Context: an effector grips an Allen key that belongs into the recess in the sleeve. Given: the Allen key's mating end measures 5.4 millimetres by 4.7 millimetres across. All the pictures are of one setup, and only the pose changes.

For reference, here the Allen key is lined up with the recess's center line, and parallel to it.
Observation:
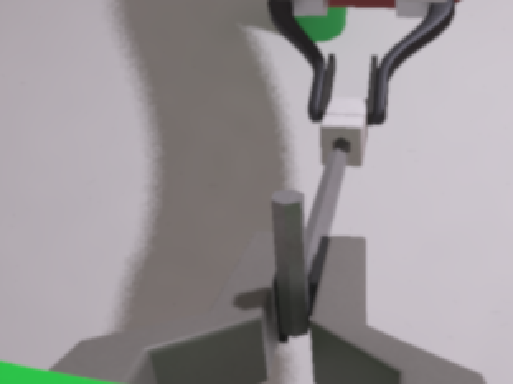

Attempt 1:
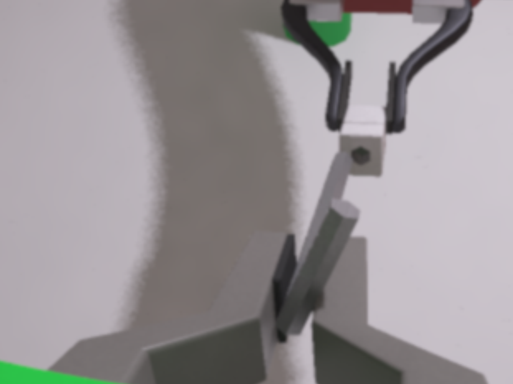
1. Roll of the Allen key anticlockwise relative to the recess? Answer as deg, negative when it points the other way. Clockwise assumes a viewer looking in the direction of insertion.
-23

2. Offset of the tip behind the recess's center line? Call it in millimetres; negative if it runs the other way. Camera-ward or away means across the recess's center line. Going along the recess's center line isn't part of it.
1.2
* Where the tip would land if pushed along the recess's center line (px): [343, 156]
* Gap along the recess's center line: 2.3 mm
